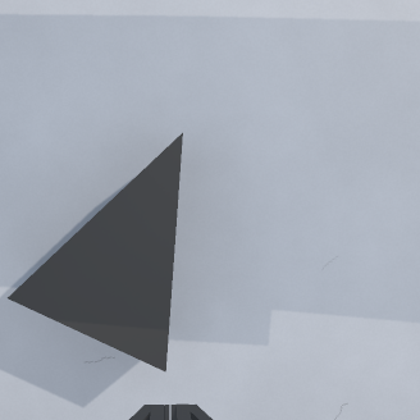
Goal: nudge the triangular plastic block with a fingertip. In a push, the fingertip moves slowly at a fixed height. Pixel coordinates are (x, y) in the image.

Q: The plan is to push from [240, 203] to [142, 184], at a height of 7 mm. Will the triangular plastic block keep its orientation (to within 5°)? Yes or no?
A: No
